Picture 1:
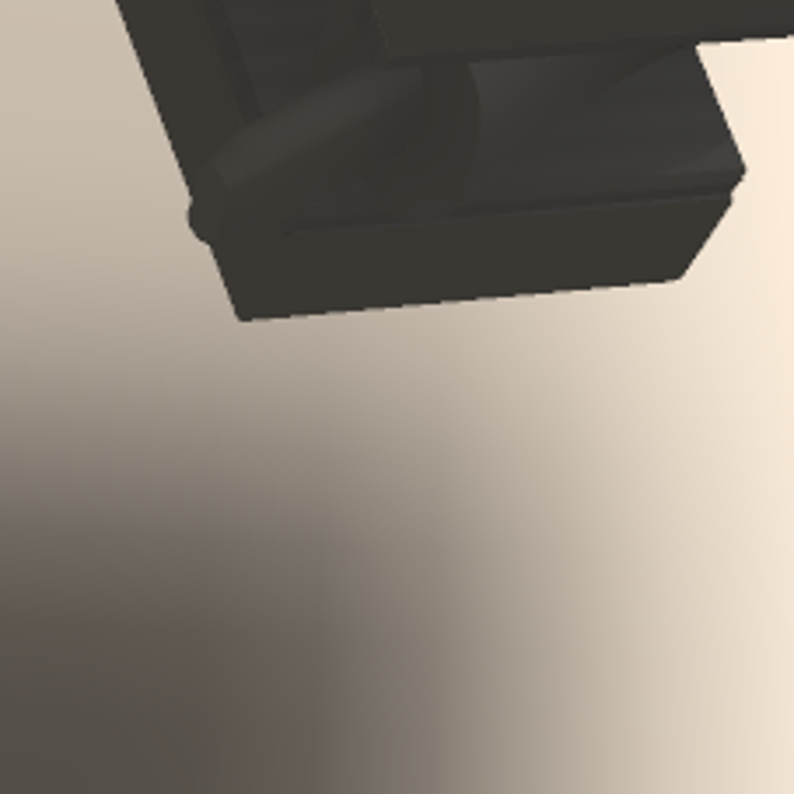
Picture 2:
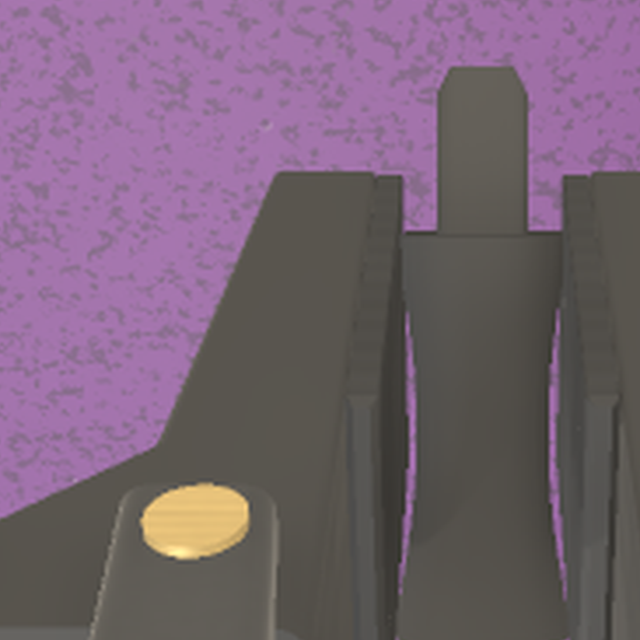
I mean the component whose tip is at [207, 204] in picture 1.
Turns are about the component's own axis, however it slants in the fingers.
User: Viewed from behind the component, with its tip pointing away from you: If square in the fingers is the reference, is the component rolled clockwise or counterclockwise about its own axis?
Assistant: Clockwise

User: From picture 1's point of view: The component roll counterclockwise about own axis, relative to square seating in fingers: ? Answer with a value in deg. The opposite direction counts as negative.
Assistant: 10

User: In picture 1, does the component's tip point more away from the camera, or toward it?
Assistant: Toward

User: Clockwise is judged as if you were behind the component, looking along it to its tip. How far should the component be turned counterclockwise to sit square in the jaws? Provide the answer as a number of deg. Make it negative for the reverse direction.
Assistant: 10
